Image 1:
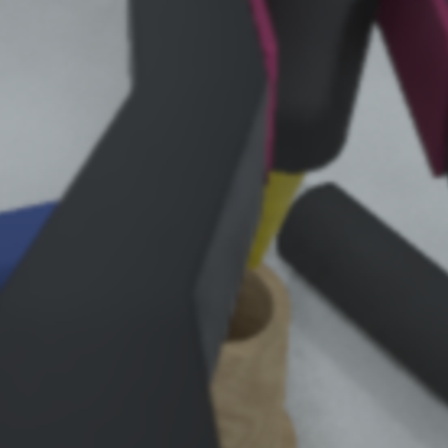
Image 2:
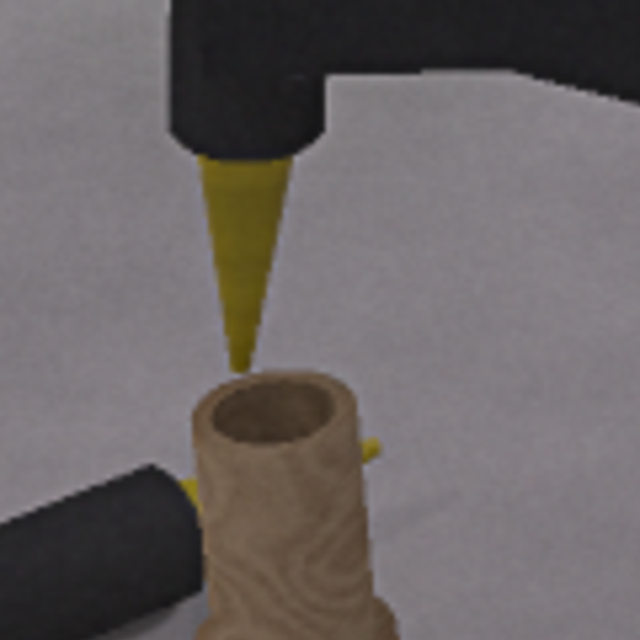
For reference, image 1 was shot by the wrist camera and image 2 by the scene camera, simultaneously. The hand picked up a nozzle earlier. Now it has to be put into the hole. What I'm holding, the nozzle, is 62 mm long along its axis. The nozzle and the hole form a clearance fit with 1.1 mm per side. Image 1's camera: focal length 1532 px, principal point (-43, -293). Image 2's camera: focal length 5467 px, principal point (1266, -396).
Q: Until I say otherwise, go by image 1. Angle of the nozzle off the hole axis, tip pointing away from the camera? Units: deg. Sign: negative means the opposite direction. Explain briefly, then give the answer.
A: Tip at (251, 262)
30 mm back along its center line: (286, 92)
If it were straight, that would be at (260, 73)
The difference has a component of 15.2 px towards the camera
At about 6.32 px/mm, that's 15.2 / 6.32 = 2.4 mm
Its rear end leans asin(2.4 / 30) = 5° that way, so its tip points away from the camera
So: 5
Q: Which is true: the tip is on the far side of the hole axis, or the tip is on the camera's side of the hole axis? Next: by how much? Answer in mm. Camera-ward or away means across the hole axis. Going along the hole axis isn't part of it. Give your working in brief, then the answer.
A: Image 1: tip at (251, 262), hole at (223, 301)
Image 2: tip at (240, 368), hole at (274, 412)
Let g be the gap along the axis, d the offset away from image 1's camera, and s the offset to the right in image 1
s ≈ 3.2 mm
In image 1 it looks 4.7 mm out along the axis: 0.64 g + 0.77 d - 0.01 s = 4.7
In image 2 it looks -2.8 mm across the axis (right is positive): -0.95 d + 0.31 s = -2.8
Solving: g = 2.6 mm, d = 4.0 mm
So: far side, 4.0 mm
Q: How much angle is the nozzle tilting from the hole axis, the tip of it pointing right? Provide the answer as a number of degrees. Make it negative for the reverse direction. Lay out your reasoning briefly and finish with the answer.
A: Tip at (251, 262)
30 mm back along its center line: (286, 92)
If it were straight, that would be at (260, 73)
The difference has a component of 25.8 px right
At about 9.32 px/mm, that's 25.8 / 9.32 = 2.8 mm
Its rear end leans asin(2.8 / 30) = 5° that way, so its tip points left
So: -5
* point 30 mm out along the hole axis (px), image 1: (230, 113)
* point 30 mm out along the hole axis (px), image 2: (248, 134)
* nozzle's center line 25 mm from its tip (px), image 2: (246, 129)
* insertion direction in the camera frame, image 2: [0.01, 0.92, 0.39]
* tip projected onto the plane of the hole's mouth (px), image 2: (243, 393)
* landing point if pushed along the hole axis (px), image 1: (251, 277)
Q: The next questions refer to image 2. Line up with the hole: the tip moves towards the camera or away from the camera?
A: towards
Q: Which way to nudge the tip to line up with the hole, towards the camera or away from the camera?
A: towards
